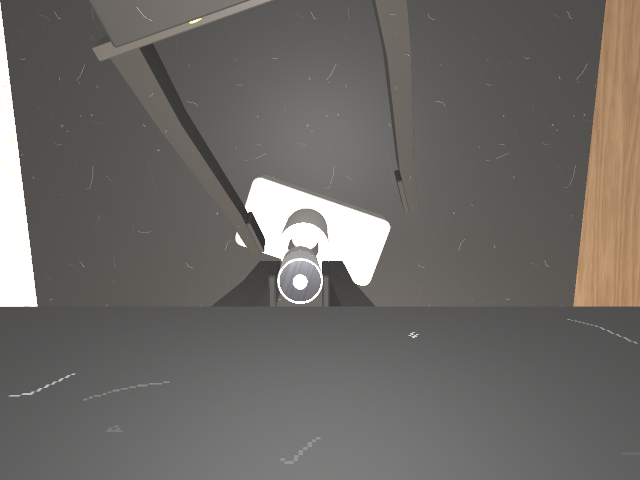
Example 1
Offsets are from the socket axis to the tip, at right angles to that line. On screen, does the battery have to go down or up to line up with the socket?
Down
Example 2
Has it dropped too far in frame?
No
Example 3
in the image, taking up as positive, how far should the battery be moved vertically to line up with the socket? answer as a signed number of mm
-1.2 mm
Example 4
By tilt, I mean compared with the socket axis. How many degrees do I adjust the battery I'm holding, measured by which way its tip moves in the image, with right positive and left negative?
2°
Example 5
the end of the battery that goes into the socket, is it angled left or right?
left
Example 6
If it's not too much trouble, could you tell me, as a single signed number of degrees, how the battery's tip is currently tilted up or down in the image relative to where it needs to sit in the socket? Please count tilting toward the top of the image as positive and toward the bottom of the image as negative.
-8°
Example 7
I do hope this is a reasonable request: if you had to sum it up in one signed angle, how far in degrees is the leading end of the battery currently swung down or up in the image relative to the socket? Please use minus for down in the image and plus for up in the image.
-8°
